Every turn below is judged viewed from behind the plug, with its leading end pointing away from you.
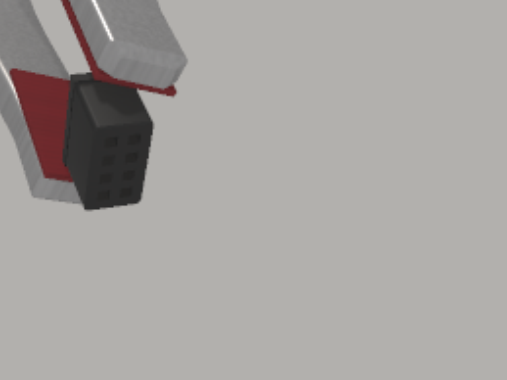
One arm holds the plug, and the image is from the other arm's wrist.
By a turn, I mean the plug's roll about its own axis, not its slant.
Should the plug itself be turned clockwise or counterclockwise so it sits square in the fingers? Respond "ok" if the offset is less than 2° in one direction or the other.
Counterclockwise

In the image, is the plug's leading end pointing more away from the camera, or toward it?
Toward
